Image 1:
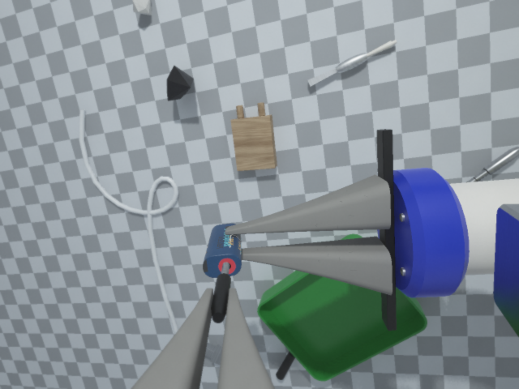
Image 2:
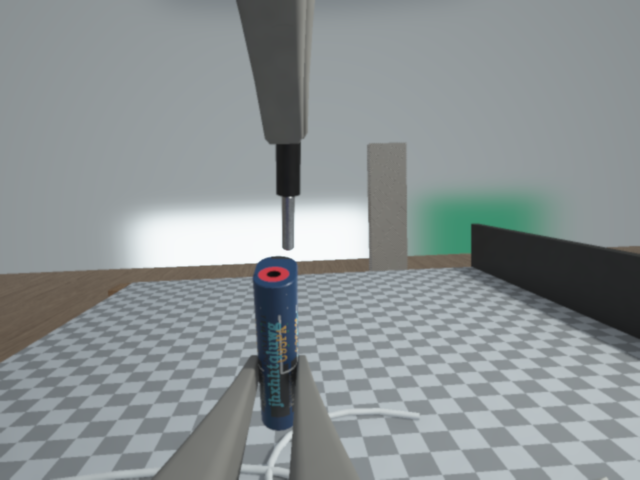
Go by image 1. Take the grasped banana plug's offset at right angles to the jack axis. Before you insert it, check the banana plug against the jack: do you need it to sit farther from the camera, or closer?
Farther
